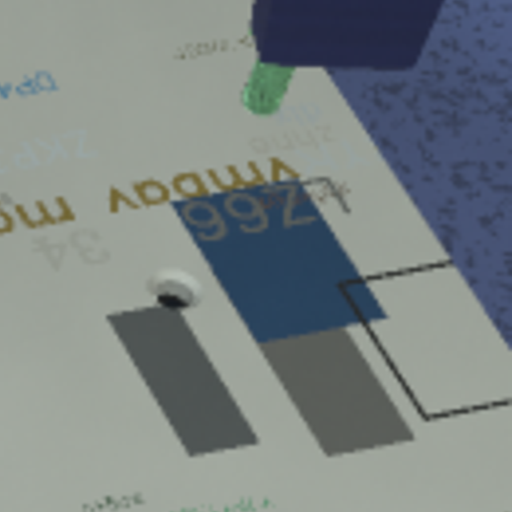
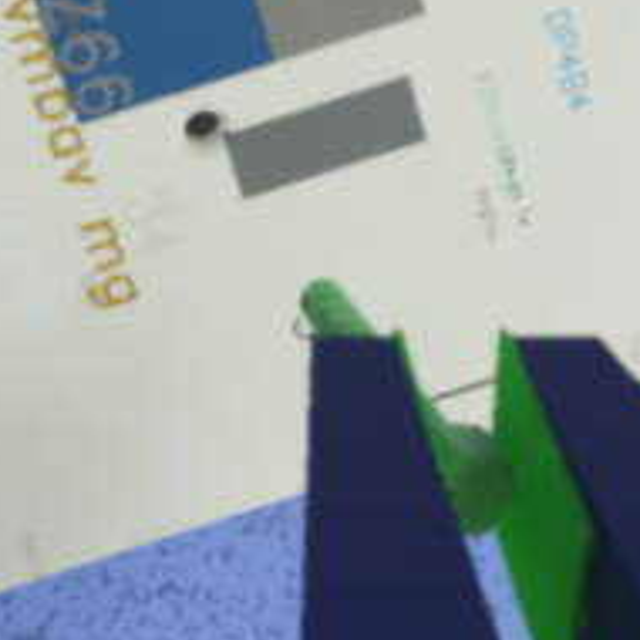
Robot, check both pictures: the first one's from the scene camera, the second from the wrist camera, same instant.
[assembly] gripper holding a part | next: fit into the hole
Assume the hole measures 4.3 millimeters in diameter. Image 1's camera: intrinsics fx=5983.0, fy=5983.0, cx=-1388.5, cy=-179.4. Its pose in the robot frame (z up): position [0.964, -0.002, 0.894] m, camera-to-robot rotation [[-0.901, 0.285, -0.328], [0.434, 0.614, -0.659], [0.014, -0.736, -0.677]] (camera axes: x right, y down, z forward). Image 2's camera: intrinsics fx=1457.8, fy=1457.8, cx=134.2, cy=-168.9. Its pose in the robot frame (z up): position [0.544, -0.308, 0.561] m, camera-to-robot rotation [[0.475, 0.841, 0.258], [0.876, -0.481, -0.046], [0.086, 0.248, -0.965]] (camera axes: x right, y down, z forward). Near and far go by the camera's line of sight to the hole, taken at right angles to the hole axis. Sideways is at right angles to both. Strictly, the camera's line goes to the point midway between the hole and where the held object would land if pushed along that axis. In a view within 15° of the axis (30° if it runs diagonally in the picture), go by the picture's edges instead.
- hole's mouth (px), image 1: (175,289)
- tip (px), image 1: (260,101)
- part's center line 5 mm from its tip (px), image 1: (271,74)
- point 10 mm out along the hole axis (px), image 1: (193,225)
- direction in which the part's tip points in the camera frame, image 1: [-0.01, 0.58, 0.81]
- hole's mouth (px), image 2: (203,132)
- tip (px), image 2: (320,298)
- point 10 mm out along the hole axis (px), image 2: (217,177)
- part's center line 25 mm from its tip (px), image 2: (472,496)
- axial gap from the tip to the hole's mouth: 34.2 mm
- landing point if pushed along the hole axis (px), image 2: (252,117)
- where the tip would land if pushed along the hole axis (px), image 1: (196,325)

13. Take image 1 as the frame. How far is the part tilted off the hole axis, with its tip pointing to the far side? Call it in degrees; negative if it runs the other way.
11

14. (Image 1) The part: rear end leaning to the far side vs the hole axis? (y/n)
no

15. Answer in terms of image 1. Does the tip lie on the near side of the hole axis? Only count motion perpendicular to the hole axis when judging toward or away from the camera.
yes

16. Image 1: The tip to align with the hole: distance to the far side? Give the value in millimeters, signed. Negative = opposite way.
4.3

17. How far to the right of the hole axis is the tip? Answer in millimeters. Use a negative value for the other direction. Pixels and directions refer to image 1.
3.1

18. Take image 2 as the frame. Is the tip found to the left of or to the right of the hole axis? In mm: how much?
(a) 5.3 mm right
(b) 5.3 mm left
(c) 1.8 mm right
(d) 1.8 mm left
a
